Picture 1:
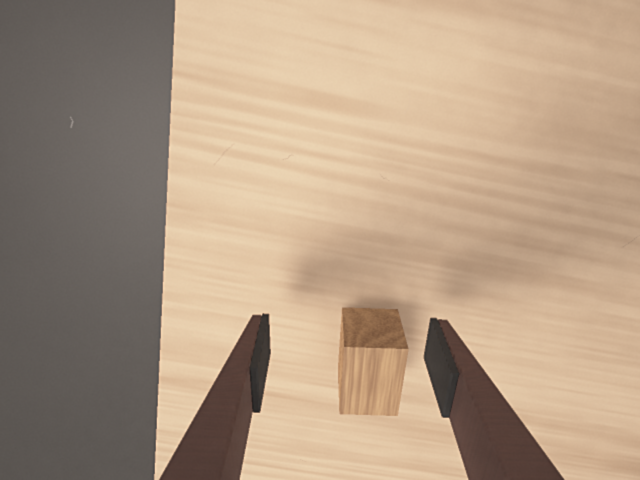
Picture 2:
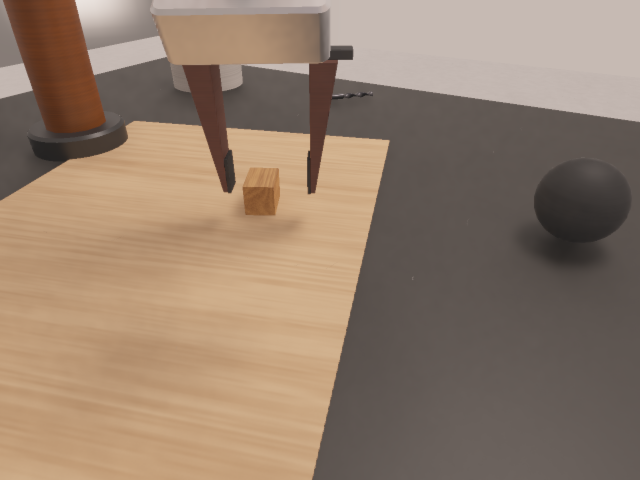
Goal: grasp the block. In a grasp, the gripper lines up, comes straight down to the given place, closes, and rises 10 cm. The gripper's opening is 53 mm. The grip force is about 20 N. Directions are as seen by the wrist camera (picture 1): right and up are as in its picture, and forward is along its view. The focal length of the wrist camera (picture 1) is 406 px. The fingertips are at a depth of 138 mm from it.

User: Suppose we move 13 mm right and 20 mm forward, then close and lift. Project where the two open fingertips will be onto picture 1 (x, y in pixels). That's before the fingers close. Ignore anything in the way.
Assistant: [309, 320] and [444, 324]

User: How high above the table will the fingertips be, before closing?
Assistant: 8 mm

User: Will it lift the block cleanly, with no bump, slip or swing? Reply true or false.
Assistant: true

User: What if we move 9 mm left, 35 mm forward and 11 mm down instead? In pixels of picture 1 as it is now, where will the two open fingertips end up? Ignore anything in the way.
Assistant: [258, 340] and [383, 344]
